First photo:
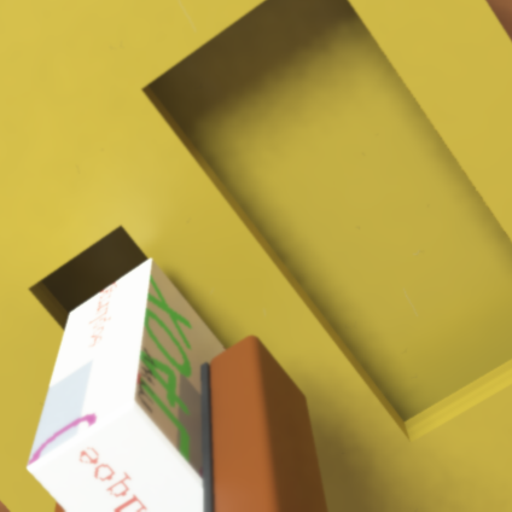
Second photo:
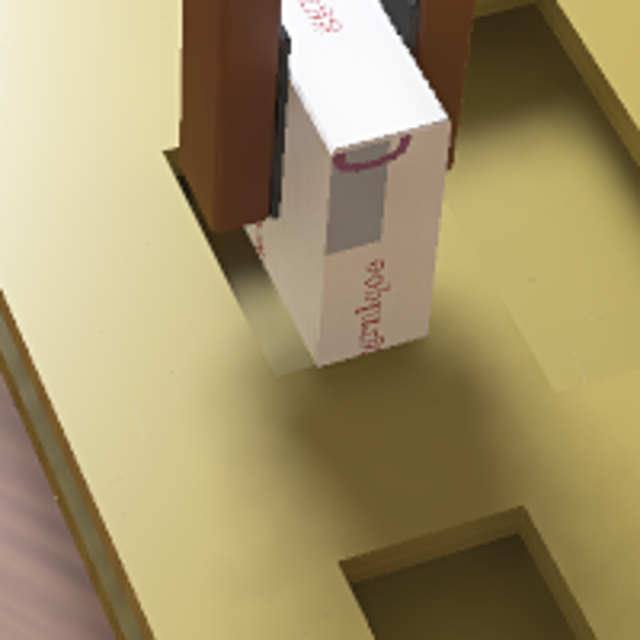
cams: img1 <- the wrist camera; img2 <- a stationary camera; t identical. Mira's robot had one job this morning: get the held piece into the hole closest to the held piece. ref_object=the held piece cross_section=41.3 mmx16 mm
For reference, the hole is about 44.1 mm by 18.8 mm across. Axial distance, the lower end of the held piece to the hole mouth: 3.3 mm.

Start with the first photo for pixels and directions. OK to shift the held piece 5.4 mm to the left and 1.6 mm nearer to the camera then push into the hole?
Yes. It's already straight, so go ahead.
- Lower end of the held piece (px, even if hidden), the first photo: (189, 379)
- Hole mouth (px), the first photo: (157, 357)
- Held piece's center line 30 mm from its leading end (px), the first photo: (185, 495)
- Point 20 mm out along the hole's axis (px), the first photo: (151, 426)
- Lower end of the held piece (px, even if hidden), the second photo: (314, 245)
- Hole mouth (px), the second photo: (280, 243)
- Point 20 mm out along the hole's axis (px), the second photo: (285, 143)
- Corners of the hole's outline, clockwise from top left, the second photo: (161, 151), (284, 118), (404, 340), (275, 376)
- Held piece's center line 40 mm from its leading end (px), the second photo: (327, 34)
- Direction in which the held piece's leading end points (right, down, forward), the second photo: [-0.03, 0.61, 0.79]
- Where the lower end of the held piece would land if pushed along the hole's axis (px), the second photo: (313, 261)
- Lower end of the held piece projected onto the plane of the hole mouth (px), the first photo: (189, 368)
